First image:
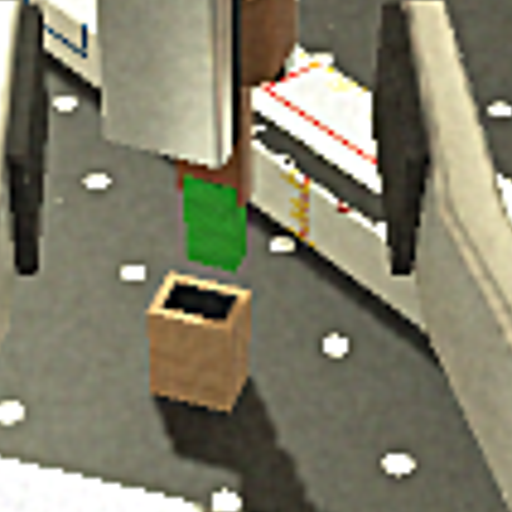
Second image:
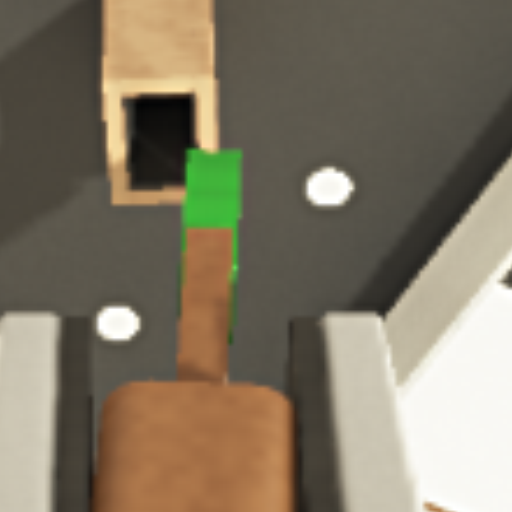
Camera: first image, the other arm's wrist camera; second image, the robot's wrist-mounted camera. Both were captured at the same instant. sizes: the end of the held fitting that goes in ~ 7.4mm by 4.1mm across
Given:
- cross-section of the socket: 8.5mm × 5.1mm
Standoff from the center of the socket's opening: 5.0 mm
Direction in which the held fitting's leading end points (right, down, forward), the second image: [0.06, -0.67, 0.74]
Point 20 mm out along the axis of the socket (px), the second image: (161, 296)
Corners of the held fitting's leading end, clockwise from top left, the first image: (197, 241), (247, 255), (236, 273), (186, 260)
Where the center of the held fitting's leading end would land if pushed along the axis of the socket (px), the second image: (212, 151)

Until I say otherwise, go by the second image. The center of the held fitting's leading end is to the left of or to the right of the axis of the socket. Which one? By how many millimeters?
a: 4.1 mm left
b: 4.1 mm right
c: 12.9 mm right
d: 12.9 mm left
b

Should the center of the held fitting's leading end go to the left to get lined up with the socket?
Yes
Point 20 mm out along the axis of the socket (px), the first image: (198, 185)
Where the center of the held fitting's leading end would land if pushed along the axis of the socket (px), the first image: (216, 285)
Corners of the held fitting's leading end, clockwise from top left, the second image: (188, 147), (241, 149), (238, 226), (186, 224)
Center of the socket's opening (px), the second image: (161, 142)
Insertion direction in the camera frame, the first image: [0.02, 0.82, 0.57]

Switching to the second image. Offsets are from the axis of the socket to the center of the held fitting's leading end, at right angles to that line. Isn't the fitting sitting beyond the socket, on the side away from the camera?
Yes
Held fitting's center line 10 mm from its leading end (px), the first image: (215, 202)
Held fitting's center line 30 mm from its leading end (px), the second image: (199, 438)
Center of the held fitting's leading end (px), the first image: (216, 257)
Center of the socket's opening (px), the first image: (199, 301)
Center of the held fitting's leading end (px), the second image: (213, 187)
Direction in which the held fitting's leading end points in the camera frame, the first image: [0.04, 0.80, 0.60]

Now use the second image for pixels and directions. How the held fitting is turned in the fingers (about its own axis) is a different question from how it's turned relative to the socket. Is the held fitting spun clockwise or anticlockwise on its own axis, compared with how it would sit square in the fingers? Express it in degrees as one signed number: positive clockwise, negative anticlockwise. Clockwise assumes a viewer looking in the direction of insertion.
0

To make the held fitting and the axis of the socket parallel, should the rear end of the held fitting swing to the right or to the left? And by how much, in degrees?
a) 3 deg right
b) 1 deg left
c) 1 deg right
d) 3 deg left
a
